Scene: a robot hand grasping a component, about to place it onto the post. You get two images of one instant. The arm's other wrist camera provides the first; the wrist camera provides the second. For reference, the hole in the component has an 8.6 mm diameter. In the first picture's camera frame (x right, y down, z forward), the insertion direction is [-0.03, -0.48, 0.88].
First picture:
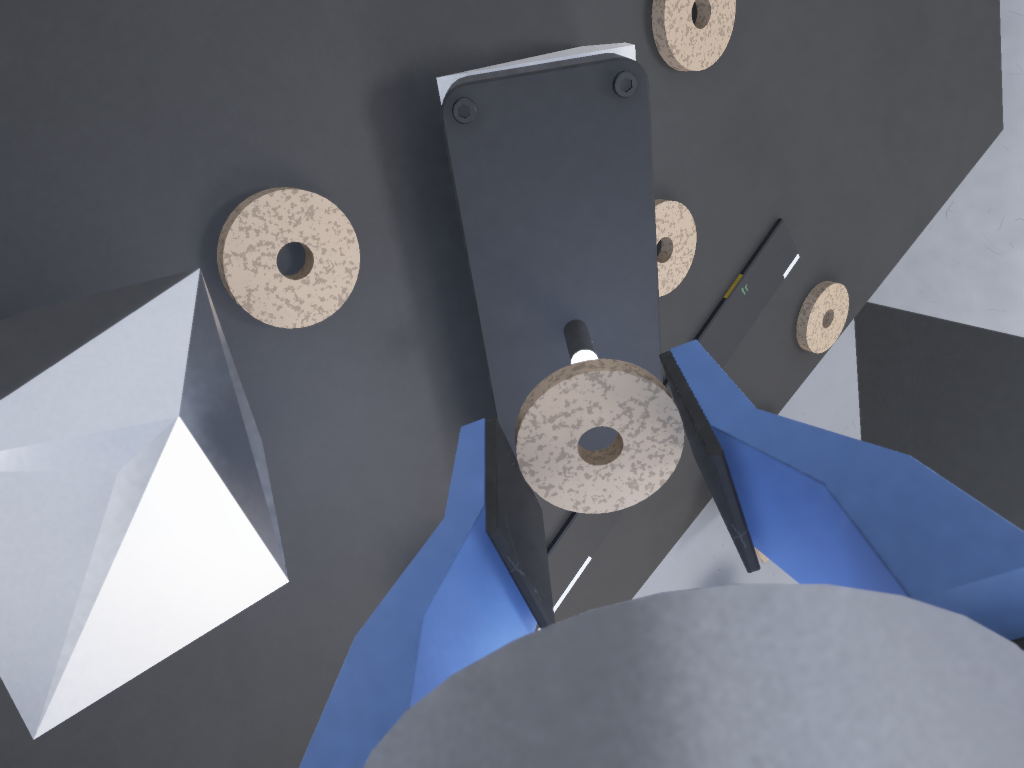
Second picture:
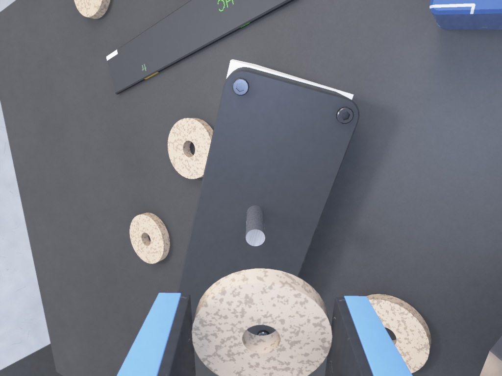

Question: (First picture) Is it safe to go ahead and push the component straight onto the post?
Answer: No. Shift the component 2 mm right and 3 mm away from the camera. Then slide it straight on.
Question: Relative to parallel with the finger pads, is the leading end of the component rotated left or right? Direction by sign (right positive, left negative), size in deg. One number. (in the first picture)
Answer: -1.2
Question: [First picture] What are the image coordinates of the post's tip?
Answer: [584, 362]
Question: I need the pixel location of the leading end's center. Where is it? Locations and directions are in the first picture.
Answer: [596, 431]
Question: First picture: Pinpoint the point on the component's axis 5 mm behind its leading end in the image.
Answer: [600, 445]
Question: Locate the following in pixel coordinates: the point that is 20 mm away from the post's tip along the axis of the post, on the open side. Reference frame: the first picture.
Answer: [596, 404]
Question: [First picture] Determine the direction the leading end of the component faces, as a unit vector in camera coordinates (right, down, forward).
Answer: [-0.04, -0.46, 0.89]
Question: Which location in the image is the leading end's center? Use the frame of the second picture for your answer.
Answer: [261, 322]
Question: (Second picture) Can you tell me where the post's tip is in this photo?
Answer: [255, 237]
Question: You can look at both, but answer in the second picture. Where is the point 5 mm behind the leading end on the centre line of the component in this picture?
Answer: [261, 338]
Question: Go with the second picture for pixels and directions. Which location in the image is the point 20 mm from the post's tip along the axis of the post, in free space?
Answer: [255, 275]
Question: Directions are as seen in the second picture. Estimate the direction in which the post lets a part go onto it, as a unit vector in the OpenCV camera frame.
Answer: [0.02, -0.38, 0.92]
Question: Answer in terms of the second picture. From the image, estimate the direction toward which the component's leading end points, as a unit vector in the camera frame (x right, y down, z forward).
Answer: [0.03, -0.39, 0.92]
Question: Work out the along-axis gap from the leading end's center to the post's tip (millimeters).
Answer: 34 mm
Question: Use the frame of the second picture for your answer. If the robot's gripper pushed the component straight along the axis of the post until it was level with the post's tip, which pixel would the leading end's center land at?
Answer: [259, 245]
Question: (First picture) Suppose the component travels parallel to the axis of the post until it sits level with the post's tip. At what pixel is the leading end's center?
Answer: [575, 354]
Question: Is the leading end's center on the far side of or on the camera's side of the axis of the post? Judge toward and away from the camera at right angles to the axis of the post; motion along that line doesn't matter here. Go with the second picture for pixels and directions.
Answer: far side
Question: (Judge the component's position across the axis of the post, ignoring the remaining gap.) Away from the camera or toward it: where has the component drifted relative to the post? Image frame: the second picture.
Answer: Away from it
